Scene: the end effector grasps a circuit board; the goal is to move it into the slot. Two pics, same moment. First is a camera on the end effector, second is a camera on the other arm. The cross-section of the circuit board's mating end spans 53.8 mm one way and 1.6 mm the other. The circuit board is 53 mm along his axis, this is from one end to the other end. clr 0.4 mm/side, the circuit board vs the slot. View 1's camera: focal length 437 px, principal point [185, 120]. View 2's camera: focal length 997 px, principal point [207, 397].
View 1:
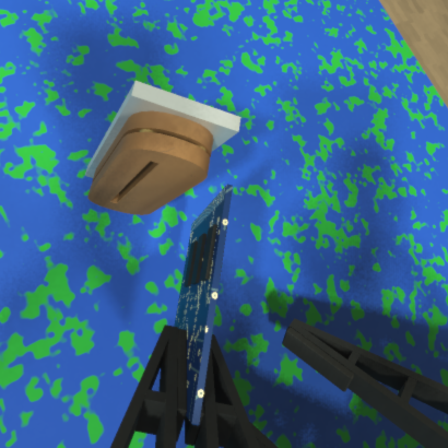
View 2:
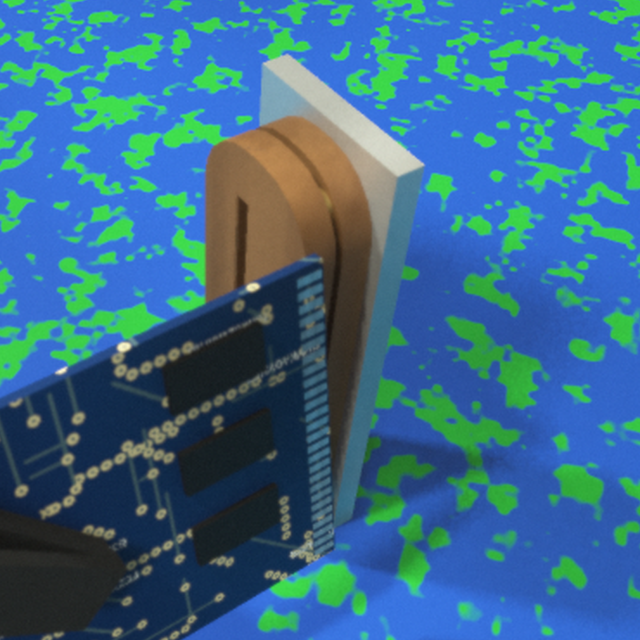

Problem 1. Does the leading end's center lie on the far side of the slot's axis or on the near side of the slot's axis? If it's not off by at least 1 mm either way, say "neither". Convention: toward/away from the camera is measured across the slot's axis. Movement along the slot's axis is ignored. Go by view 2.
Near side
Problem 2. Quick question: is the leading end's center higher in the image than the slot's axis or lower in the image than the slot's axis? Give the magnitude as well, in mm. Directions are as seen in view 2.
Lower, 17 mm
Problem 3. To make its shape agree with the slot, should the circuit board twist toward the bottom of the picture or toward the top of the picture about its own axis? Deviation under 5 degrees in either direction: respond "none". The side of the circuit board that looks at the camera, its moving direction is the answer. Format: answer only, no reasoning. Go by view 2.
Down
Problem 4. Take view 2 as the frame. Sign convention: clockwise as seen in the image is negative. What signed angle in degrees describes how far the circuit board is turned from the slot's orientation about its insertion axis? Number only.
11
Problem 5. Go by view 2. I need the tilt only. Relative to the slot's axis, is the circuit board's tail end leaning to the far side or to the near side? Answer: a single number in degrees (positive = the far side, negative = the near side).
0
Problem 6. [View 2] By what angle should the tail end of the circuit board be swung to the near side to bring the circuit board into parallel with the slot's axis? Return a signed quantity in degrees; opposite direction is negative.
0
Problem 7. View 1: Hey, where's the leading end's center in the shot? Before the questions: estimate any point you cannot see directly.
[209, 207]
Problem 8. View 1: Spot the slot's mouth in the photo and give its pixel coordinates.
[130, 186]
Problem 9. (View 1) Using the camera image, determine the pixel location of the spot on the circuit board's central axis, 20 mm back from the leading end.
[198, 272]
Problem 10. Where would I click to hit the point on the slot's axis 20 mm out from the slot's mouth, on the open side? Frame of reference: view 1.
[114, 249]
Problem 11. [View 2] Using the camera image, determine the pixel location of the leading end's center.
[326, 419]
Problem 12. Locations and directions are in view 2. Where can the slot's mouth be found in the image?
[237, 338]
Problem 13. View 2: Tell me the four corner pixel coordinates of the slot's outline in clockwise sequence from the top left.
[237, 197], [246, 206], [236, 446], [229, 438]
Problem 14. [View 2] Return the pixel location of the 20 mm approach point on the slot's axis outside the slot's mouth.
[126, 389]
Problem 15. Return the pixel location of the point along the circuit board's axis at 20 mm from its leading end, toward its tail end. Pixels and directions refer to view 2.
[205, 484]
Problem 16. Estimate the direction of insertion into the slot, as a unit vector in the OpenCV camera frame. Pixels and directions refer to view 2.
[0.85, -0.41, 0.34]
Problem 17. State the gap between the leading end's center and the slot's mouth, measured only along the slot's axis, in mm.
2 mm
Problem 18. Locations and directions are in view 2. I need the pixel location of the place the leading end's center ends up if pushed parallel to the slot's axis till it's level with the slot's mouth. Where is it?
[335, 414]
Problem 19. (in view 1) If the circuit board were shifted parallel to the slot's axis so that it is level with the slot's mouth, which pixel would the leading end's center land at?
[209, 202]
